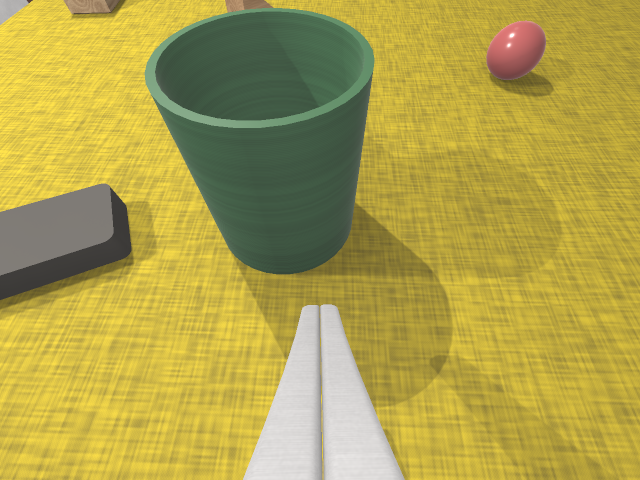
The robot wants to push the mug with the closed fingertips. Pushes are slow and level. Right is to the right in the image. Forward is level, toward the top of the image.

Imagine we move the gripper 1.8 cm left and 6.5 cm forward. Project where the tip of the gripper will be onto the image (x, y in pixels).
(281, 175)

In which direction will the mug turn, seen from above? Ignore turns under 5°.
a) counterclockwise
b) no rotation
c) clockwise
b

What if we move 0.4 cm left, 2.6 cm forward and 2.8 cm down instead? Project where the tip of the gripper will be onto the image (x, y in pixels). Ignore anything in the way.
(312, 276)

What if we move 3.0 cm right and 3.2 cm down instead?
(389, 334)

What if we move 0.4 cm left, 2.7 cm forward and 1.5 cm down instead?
(310, 262)

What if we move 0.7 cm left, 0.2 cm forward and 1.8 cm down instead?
(301, 321)
